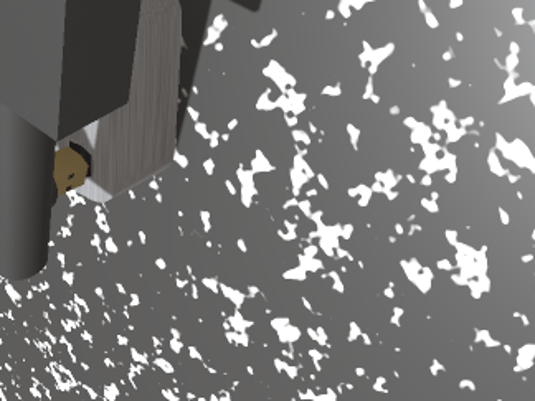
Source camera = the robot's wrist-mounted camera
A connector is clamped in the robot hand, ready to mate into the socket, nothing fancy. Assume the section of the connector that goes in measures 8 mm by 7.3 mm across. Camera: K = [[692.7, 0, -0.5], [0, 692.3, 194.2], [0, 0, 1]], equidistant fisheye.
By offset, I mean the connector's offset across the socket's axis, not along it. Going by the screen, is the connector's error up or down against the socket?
The error is down on the screen.
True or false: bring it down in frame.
False
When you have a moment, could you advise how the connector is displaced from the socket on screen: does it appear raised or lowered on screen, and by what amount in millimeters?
Lowered, 1 mm
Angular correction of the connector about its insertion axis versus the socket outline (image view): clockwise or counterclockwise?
counterclockwise
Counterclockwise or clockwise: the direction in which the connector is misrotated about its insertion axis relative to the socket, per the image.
clockwise
